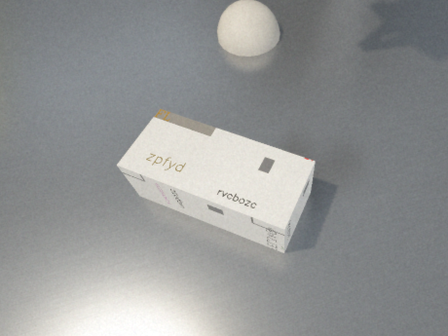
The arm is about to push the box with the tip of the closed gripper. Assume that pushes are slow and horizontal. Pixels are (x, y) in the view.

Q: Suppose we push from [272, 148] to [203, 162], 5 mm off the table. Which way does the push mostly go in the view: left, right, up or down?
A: left

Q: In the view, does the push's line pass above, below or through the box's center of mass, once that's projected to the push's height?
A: Above it

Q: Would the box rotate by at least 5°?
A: Yes.
